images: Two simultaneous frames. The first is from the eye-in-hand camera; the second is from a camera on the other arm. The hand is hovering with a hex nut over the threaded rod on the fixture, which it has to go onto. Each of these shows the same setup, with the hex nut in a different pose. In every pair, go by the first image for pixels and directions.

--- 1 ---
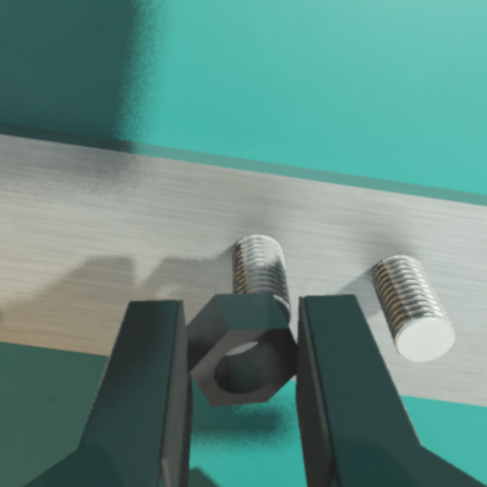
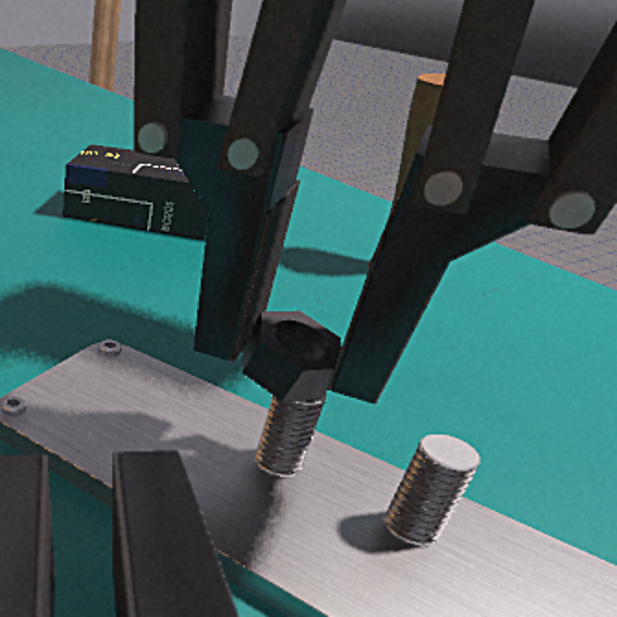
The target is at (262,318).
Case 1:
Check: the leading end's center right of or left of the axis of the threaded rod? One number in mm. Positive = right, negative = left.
-4.7
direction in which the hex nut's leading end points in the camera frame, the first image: [-0.21, -0.59, 0.78]
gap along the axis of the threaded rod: 2.5 mm

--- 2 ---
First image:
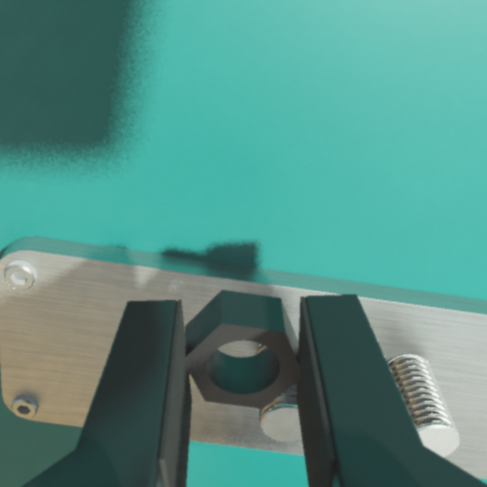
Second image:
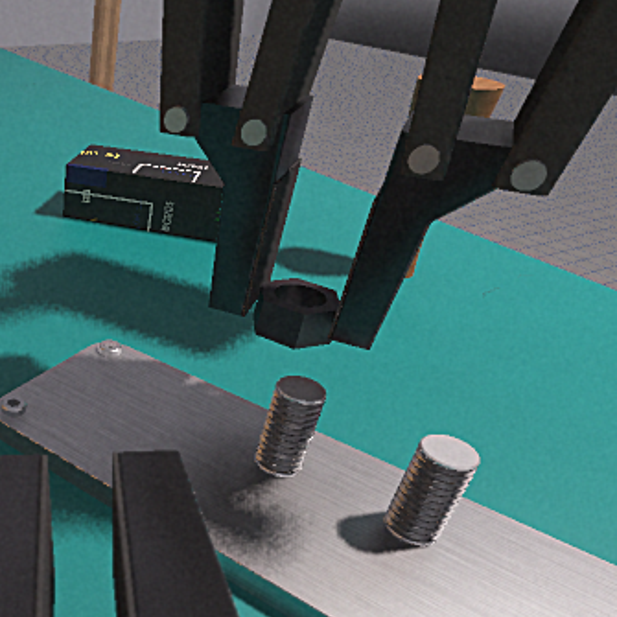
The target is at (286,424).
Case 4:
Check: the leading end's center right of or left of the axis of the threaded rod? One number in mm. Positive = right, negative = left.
-6.4
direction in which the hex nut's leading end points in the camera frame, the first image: [0.04, -0.55, 0.83]
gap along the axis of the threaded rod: 0.1 mm
